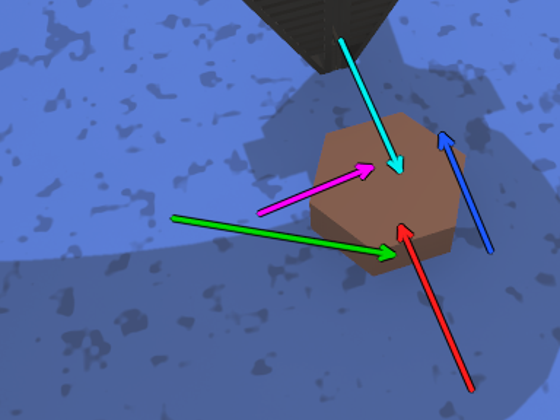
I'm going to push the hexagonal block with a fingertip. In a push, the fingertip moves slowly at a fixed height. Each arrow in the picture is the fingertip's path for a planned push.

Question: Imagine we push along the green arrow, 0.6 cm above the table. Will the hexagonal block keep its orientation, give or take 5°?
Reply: No.
